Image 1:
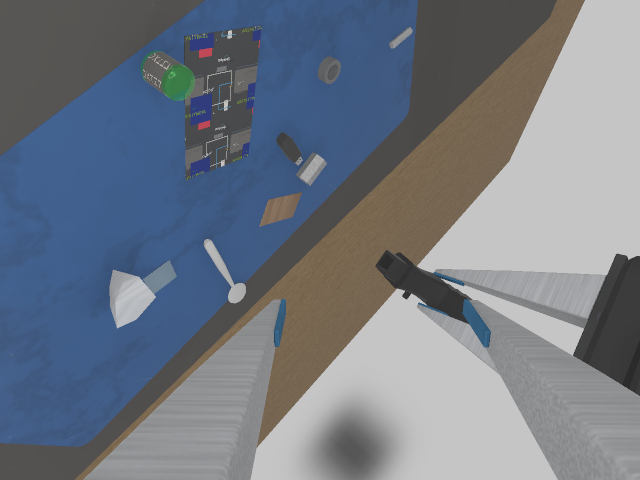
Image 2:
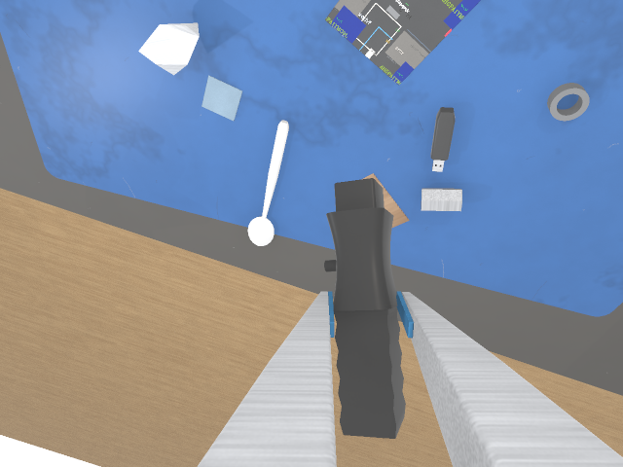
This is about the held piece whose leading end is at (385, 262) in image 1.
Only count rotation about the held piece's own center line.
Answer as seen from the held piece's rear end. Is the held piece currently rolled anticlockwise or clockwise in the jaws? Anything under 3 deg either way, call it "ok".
Anticlockwise
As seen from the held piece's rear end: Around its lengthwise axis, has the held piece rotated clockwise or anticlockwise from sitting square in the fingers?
Anticlockwise
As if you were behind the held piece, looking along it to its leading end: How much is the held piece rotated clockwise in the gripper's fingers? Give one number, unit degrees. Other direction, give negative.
-18
